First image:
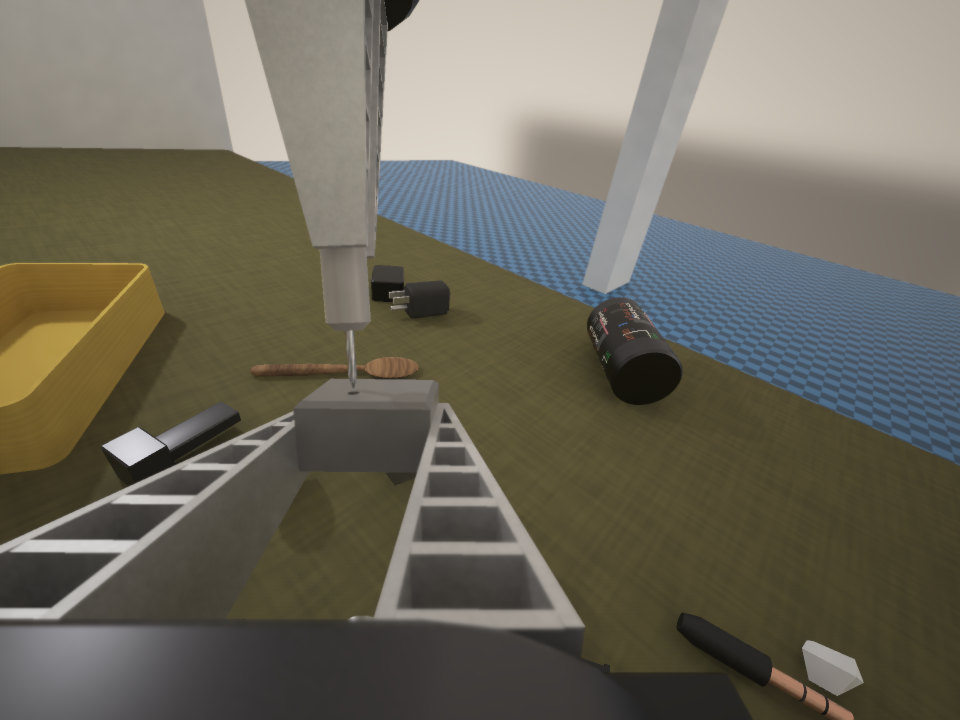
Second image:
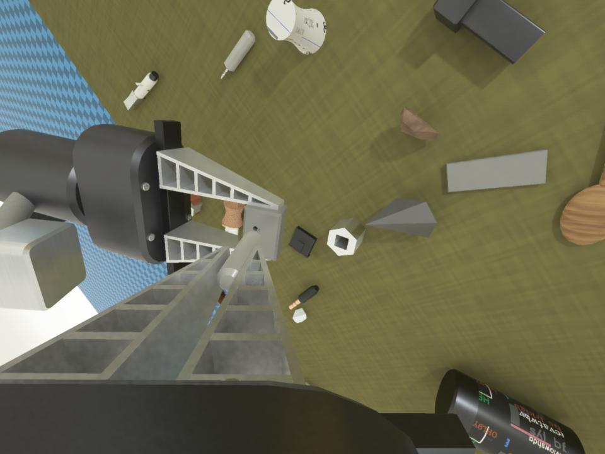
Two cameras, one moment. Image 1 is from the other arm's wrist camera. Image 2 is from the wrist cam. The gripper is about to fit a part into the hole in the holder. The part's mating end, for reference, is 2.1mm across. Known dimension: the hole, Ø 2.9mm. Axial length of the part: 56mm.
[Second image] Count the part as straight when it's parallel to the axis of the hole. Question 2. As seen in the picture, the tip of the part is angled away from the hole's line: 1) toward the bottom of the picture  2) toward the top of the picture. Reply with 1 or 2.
1
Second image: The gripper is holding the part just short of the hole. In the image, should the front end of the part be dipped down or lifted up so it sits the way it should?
up
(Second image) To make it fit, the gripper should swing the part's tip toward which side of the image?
Right
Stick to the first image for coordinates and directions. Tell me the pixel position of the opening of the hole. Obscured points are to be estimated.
(353, 393)
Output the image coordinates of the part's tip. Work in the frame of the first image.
(353, 388)
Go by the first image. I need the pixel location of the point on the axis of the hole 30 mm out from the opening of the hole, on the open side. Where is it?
(346, 272)
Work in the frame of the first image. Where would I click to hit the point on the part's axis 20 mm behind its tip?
(347, 311)
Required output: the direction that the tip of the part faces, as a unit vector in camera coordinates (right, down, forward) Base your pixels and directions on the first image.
[0.03, 0.99, 0.15]
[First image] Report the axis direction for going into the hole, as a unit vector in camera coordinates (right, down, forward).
[-0.02, 0.98, 0.22]
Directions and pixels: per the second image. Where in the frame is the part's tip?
(260, 228)
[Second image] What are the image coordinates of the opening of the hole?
(255, 228)
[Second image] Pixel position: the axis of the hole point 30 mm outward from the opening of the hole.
(235, 253)
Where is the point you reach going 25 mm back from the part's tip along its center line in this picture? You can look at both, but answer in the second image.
(249, 247)
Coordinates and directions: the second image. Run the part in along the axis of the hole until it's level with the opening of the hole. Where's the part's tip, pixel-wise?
(260, 228)
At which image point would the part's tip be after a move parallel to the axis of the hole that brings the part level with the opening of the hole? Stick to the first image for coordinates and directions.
(353, 389)
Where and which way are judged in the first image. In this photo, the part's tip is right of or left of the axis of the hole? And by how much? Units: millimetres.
Right, 0.1 mm
